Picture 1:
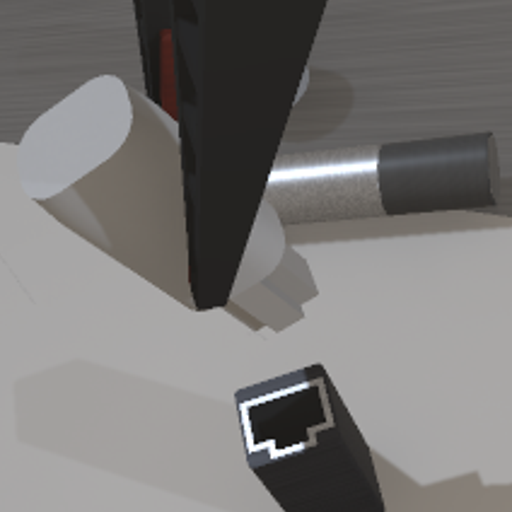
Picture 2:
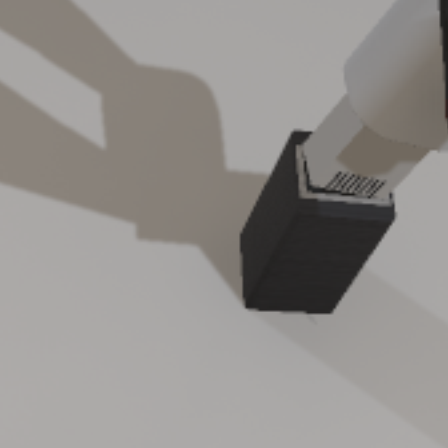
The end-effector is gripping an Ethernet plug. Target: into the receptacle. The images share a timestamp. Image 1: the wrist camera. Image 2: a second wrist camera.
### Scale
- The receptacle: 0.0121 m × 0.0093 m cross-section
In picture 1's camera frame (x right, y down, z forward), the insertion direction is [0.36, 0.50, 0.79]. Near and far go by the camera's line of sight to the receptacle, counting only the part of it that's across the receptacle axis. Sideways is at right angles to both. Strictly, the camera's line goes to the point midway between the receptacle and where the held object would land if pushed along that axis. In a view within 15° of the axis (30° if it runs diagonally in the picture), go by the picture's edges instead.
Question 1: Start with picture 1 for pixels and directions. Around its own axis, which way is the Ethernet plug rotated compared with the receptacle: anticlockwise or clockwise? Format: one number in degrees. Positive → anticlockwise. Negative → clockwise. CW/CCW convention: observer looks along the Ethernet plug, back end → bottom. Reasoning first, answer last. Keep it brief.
Across its bottom, its midline runs from (250,315) to (313,277)
Matched to the receptacle, that would run from (249,313) to (314,280)
So it's rolled about 4° anticlockwise
Answer: 4
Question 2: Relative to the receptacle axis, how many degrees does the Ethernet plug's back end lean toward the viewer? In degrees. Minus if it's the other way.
1
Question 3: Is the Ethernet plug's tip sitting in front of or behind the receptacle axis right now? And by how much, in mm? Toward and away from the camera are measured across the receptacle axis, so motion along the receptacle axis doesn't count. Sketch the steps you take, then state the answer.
Picture 1: bottom at (281,296), receptacle at (286,414)
Picture 2: bottom at (342,173), receptacle at (343,175)
Let g be the gap along the axis, d the offset away from picture 1's camera, and s the offset to the right in picture 1
s ≈ 9.0 mm
In picture 1 it looks 15.3 mm out along the axis: 0.54 g + 0.84 d - 0.04 s = 15.3
In picture 2 it looks 0.2 mm out along the axis: 0.62 g - 0.55 d - 0.56 s = 0.2
Solving: g = 15.9 mm, d = 8.4 mm
Answer: behind, 8.4 mm
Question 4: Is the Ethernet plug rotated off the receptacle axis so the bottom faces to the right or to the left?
right
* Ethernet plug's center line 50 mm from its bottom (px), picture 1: (74,138)
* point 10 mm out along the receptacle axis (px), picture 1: (266,385)
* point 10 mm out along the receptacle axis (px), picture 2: (365,138)
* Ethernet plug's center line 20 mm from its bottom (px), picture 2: (425,81)
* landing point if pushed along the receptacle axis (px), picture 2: (308,233)
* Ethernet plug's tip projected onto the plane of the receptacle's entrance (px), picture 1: (310,348)
